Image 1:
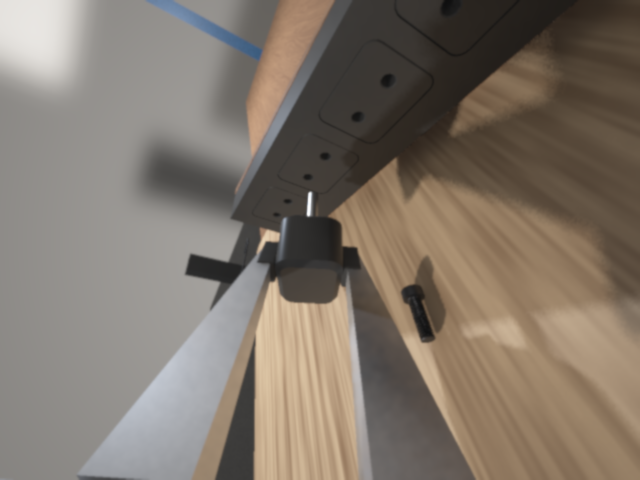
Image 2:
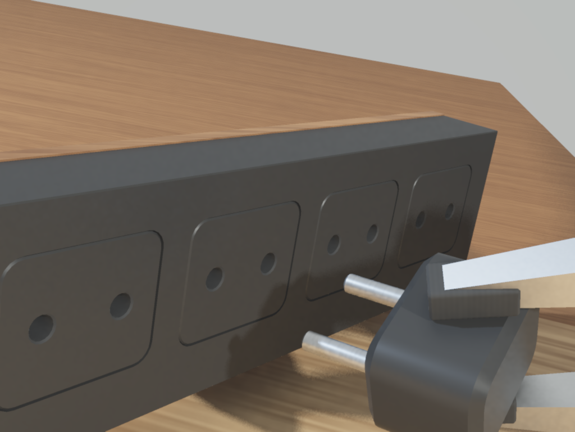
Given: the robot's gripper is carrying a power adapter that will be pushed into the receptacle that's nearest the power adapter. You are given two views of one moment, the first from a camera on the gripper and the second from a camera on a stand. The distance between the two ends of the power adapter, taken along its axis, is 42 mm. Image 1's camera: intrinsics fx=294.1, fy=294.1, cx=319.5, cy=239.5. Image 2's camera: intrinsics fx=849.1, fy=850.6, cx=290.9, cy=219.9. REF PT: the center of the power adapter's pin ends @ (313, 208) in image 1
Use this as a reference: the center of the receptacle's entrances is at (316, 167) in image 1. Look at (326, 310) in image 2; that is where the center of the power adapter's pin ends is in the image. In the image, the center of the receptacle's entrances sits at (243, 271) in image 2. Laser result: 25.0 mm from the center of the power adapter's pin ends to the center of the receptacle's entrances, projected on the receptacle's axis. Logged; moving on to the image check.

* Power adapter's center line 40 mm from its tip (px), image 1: (308, 283)
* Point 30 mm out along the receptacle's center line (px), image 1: (312, 217)
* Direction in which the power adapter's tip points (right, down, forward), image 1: [0.03, -0.82, 0.58]
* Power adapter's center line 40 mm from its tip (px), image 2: (502, 369)
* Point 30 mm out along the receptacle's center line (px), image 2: (345, 319)
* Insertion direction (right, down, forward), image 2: [-0.77, -0.31, 0.56]
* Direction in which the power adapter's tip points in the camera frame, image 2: [-0.85, -0.24, 0.46]
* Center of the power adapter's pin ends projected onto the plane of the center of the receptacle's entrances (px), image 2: (243, 270)
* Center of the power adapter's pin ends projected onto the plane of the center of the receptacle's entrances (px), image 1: (316, 167)
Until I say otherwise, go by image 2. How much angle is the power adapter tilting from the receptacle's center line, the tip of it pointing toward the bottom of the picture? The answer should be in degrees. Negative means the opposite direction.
6.2
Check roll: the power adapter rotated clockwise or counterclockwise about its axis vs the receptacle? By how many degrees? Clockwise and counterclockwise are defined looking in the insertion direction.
Counterclockwise, 27.1°
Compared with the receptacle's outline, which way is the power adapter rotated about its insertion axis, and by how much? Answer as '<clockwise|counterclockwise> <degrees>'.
counterclockwise 27.1
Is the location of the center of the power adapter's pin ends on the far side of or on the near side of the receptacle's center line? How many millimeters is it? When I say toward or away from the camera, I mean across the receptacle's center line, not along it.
0 mm
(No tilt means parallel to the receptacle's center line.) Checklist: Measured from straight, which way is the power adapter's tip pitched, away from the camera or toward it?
The tip is pitched 5.7° toward the camera.
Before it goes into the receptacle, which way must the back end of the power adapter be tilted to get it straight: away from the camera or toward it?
The back end must be tilted 5.7° toward the camera.
